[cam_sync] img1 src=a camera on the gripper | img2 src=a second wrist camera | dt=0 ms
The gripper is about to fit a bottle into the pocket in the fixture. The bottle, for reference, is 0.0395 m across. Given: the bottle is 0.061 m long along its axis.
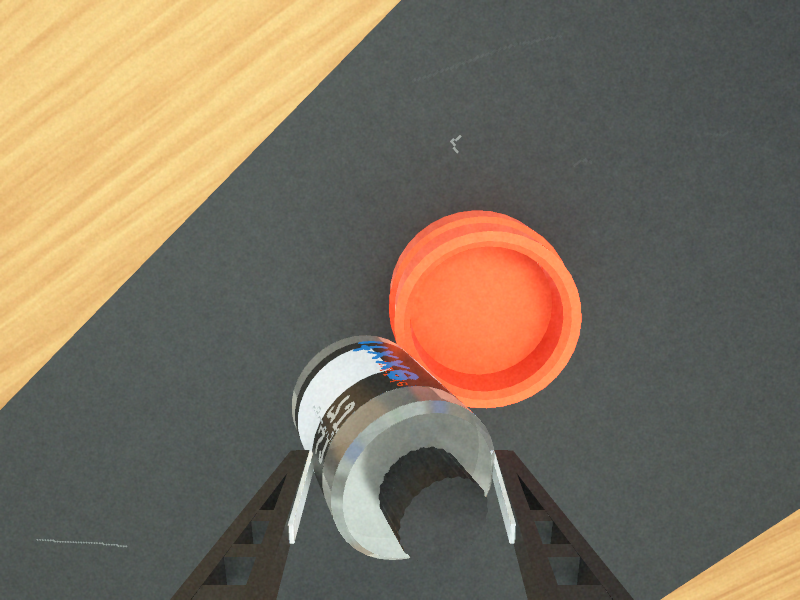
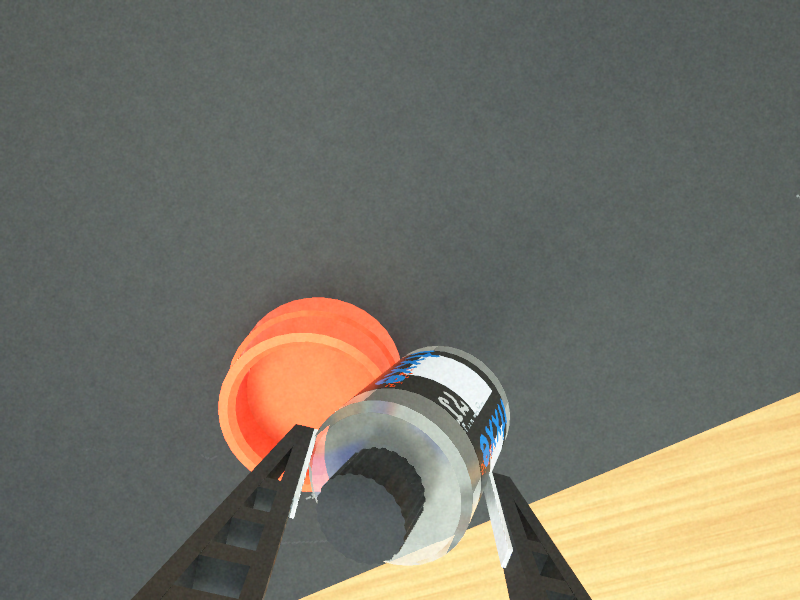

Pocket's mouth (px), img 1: [487, 324]
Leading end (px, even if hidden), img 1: [356, 395]
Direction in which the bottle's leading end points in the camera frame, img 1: [-0.36, -0.25, 0.90]
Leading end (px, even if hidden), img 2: [445, 407]
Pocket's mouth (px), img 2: [307, 416]
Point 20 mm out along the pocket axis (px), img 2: [295, 450]
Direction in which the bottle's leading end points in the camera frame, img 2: [0.35, -0.19, 0.92]
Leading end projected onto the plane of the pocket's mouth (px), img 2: [443, 393]
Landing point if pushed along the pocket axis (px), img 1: [358, 382]
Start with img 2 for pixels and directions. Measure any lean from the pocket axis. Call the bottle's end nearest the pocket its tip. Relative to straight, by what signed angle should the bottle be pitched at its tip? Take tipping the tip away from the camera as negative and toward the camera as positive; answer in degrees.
+3°
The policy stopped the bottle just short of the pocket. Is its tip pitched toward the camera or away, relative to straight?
Its tip is pitched away from the camera.
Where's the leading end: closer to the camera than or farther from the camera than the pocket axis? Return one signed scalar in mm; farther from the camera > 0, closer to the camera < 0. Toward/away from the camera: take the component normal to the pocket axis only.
-12.6
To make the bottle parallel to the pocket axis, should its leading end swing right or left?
Left
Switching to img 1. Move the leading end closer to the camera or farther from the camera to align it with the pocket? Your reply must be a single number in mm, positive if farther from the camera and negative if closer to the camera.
-15.6
